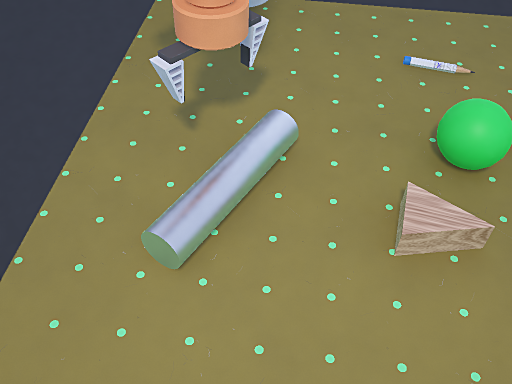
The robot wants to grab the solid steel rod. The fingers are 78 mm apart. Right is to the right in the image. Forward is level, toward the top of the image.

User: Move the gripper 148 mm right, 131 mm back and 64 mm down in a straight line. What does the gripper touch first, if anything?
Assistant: The triangular block
